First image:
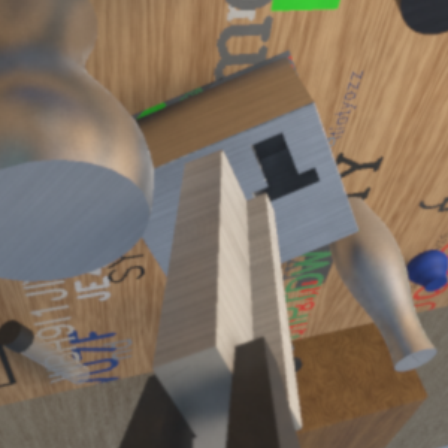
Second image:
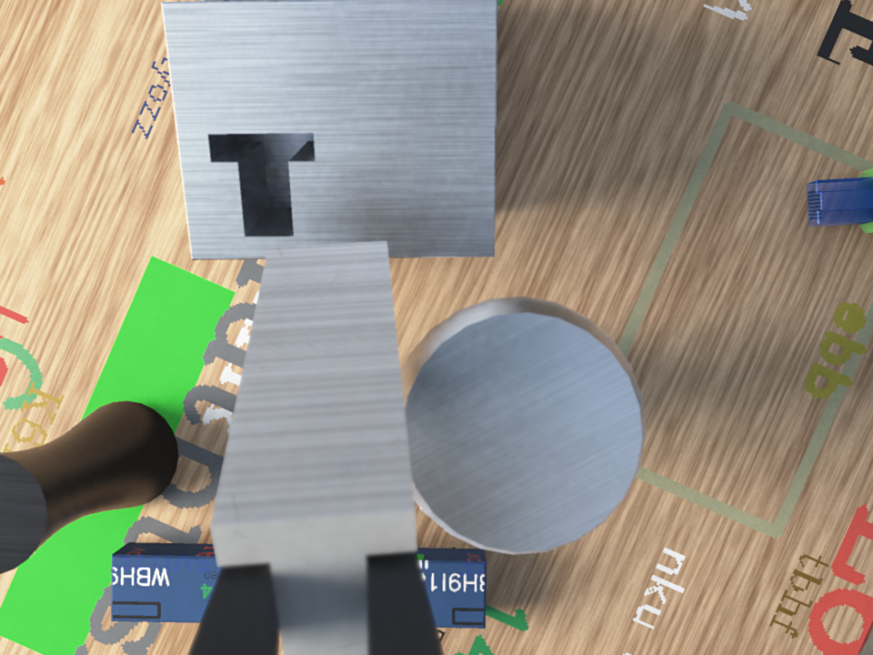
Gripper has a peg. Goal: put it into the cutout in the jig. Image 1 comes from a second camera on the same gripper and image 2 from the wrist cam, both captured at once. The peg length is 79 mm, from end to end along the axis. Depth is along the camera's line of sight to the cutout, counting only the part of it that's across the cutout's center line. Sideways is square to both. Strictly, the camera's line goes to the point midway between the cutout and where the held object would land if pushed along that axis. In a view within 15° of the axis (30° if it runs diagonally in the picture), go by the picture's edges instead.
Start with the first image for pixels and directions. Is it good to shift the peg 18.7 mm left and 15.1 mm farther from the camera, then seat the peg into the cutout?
No. That move goes the wrong way. Swing the peg's rear end 6° right and 7° farther from the camera, pivoting on its tip. Move the peg 18.7 mm right and 15.1 mm farther from the camera. Then push it straight in.
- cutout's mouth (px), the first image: (278, 167)
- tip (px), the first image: (220, 191)
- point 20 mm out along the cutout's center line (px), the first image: (291, 199)
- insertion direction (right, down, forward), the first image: [-0.22, -0.53, 0.82]
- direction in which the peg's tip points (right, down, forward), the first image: [-0.09, -0.47, 0.88]
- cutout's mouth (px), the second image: (265, 186)
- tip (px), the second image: (332, 297)
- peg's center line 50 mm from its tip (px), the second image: (327, 446)
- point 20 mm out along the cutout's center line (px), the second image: (245, 206)
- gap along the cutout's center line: 27.5 mm
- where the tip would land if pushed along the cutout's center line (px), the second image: (346, 258)
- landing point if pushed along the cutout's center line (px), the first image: (209, 146)
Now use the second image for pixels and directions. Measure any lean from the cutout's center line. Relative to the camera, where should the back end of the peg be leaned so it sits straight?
Toward the camera
